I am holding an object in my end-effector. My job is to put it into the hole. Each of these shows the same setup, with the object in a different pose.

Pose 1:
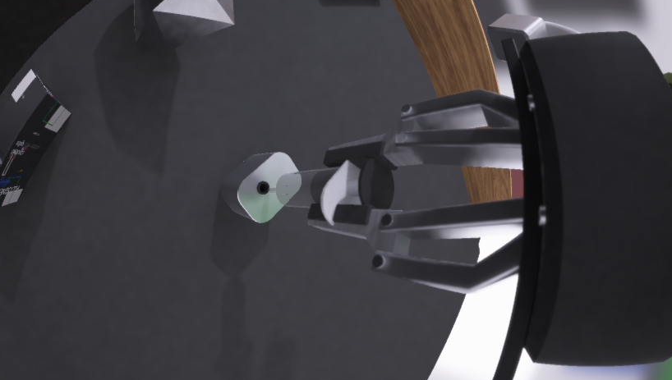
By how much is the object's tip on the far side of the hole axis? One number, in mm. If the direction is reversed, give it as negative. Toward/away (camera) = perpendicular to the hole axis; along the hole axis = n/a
4
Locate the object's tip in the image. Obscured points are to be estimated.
(270, 190)

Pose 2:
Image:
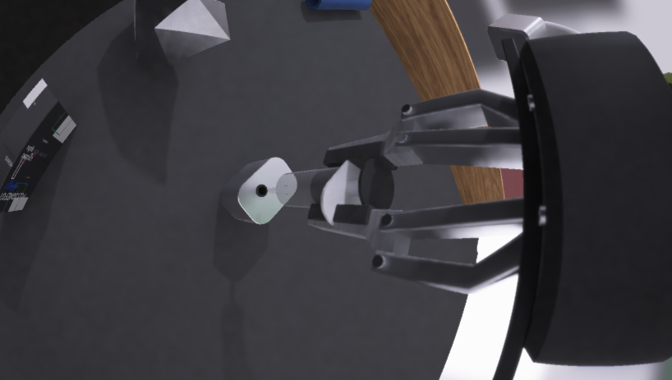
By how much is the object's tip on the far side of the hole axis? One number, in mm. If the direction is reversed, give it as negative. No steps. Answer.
0
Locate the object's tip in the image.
(270, 190)

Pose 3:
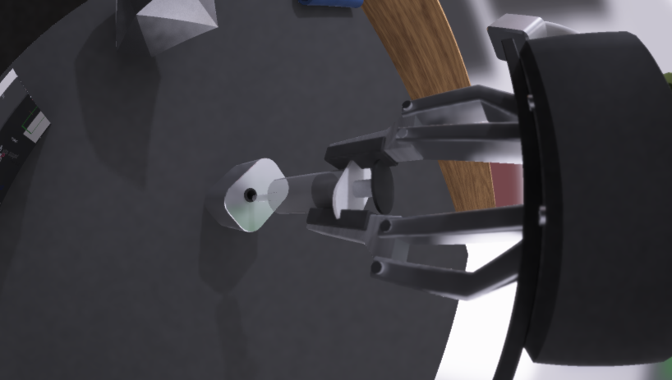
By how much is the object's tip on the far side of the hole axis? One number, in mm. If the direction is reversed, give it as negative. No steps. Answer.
2
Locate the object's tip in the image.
(254, 198)

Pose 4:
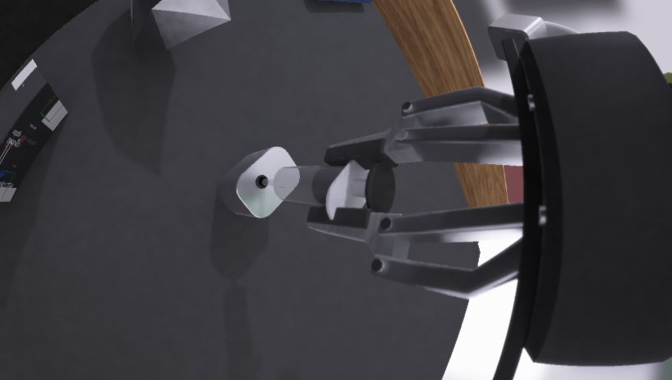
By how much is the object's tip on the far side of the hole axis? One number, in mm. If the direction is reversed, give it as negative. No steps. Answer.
1
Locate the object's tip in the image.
(264, 182)

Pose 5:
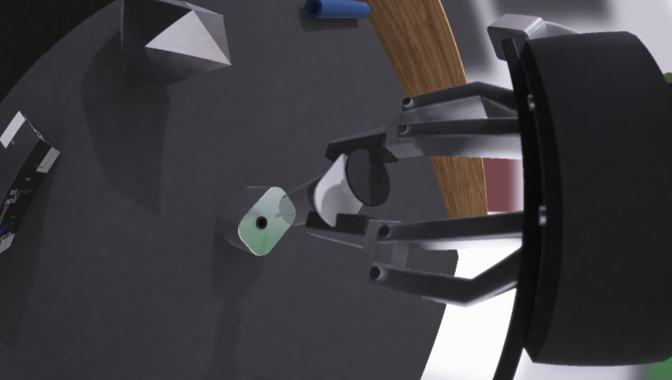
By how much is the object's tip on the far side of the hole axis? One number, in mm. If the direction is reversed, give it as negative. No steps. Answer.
5
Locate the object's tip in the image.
(277, 215)

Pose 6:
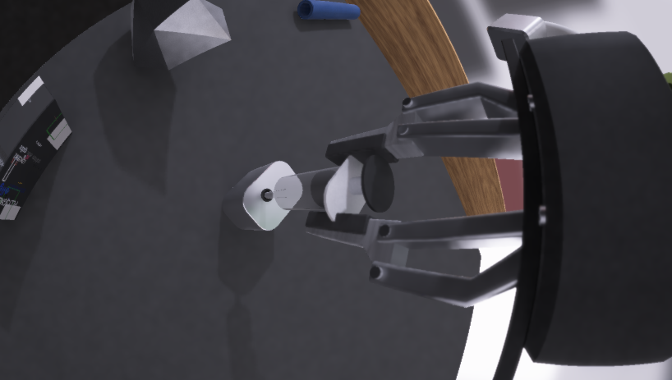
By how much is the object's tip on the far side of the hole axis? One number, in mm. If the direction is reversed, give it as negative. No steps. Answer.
-2
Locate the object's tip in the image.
(267, 195)
